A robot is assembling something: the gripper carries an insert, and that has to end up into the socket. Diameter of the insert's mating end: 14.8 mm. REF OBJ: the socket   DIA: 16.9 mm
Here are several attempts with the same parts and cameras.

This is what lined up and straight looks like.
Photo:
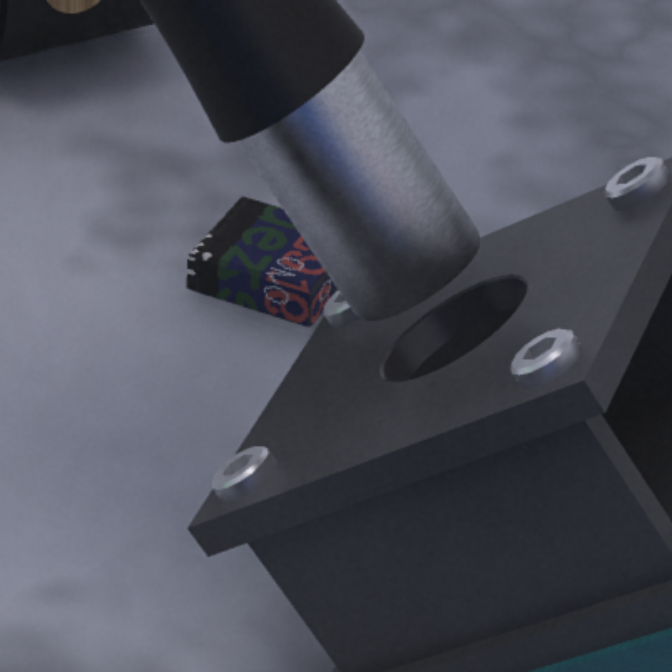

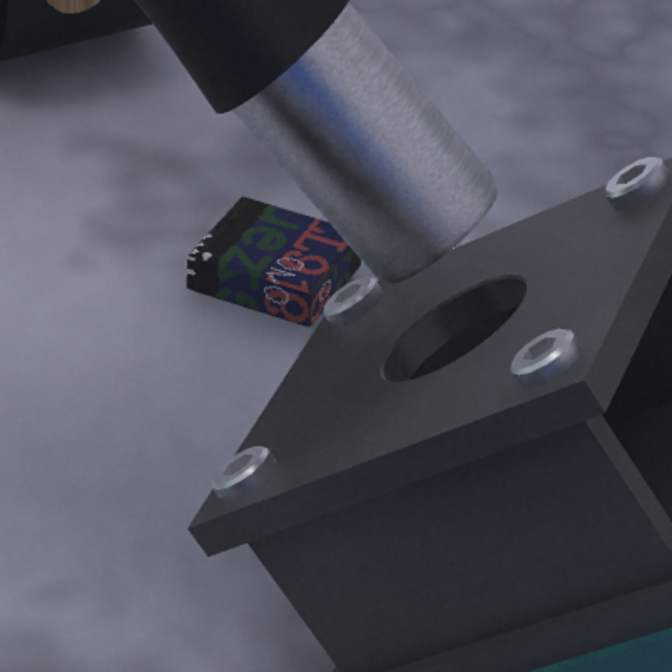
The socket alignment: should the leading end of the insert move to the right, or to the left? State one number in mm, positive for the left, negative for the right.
+4
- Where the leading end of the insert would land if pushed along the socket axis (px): [503, 329]
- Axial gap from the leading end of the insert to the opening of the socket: 12 mm

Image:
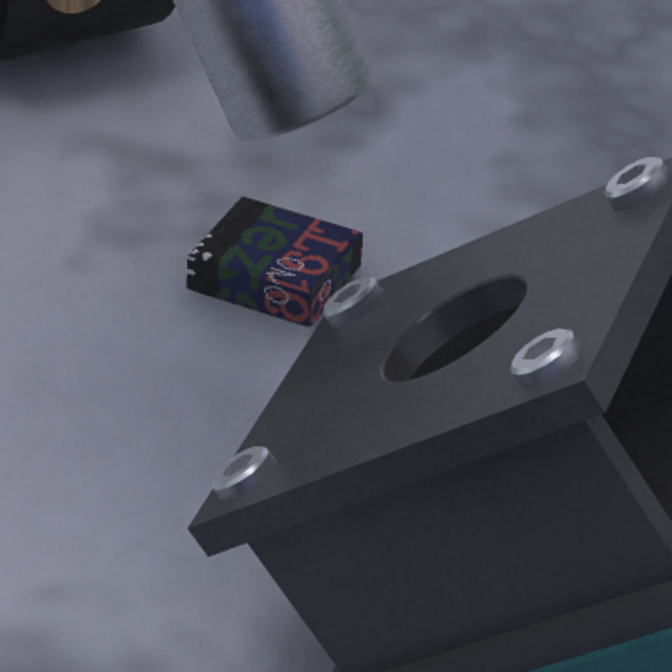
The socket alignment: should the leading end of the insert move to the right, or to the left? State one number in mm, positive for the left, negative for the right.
0
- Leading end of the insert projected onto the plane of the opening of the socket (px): [447, 322]
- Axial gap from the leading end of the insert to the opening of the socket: 27 mm

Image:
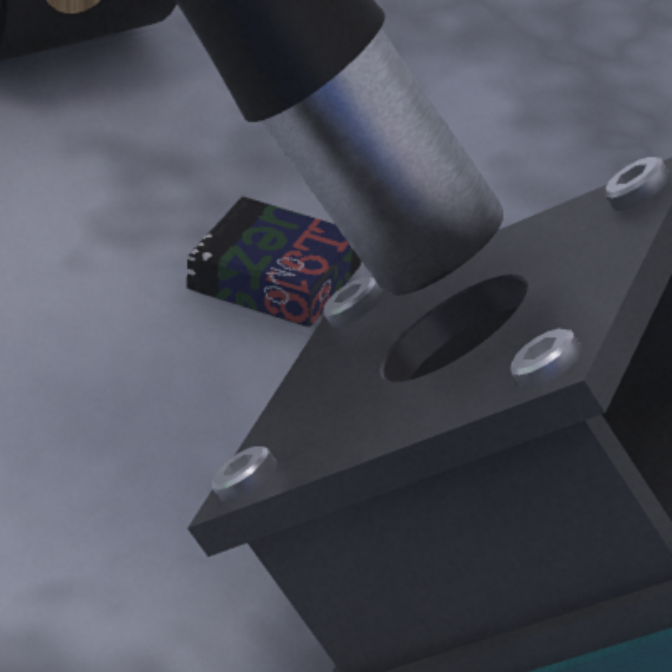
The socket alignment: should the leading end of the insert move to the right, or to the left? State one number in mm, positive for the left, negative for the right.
+4
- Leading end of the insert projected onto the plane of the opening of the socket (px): [474, 296]
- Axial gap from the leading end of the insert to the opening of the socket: 6 mm

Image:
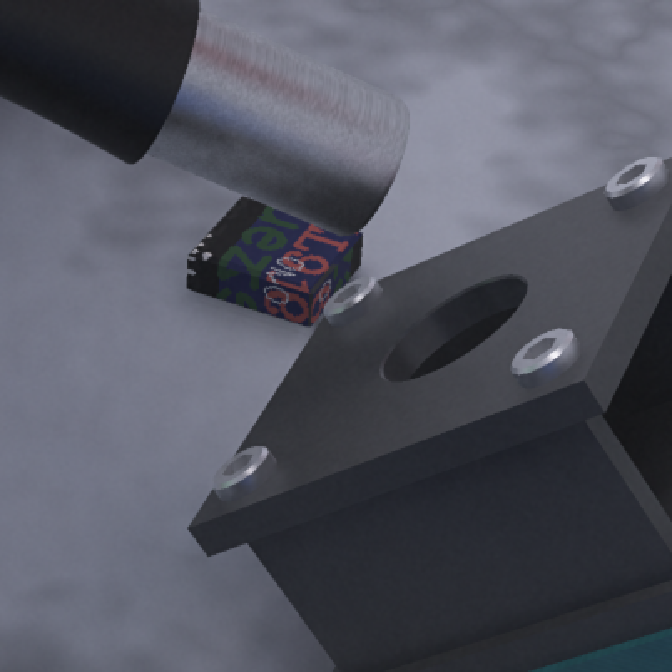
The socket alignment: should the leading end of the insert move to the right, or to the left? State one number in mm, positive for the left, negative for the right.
+2
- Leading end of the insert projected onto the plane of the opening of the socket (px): [469, 312]
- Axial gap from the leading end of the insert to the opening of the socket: 18 mm

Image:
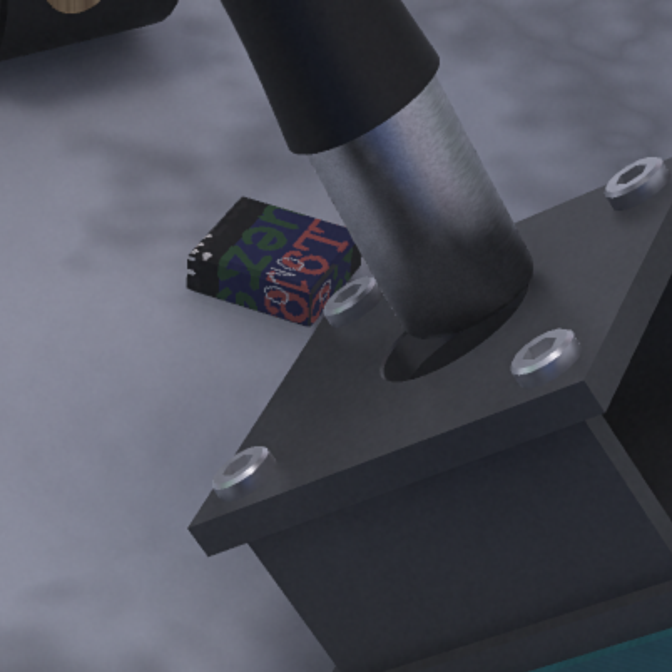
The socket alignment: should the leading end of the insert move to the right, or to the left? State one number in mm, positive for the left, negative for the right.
+3
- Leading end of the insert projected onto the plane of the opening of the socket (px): [475, 307]
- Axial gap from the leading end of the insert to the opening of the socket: 1 mm

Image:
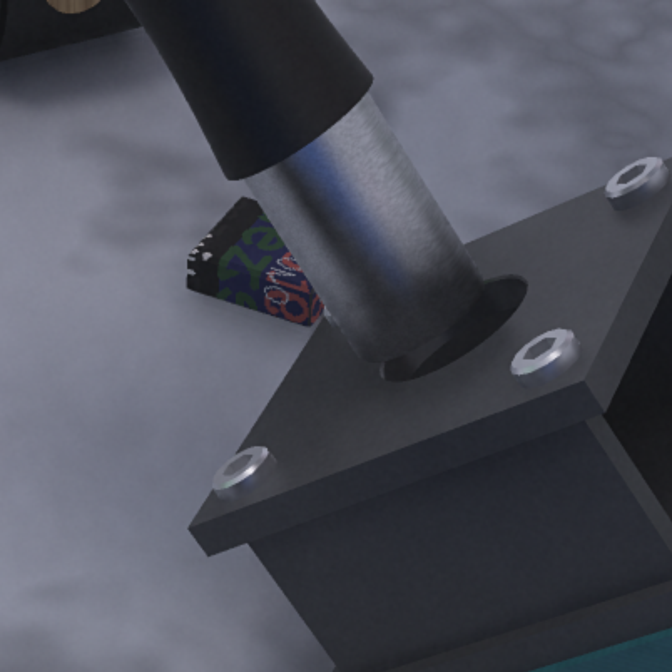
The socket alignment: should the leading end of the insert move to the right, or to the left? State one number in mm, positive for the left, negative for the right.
-2
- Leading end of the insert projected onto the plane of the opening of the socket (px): [437, 342]
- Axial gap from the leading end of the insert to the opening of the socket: 3 mm

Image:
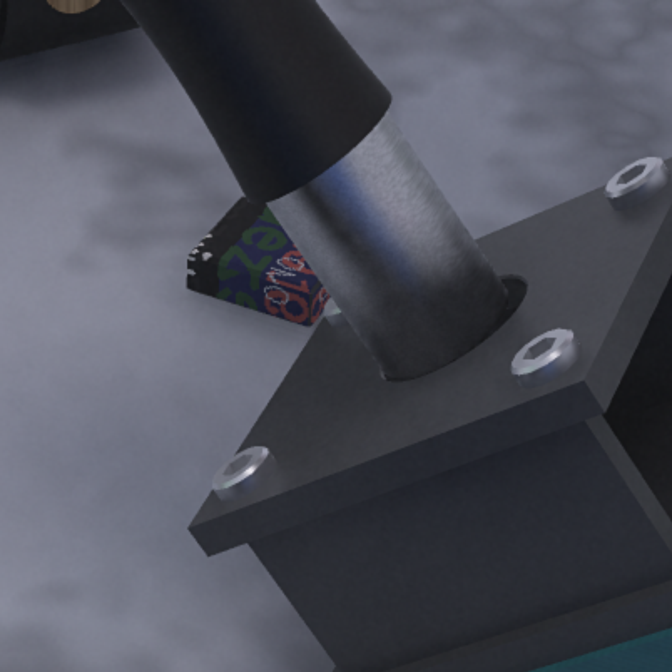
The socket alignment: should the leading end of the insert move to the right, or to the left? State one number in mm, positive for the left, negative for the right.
-1
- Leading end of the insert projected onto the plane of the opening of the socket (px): [449, 337]
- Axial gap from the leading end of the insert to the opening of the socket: 0 mm
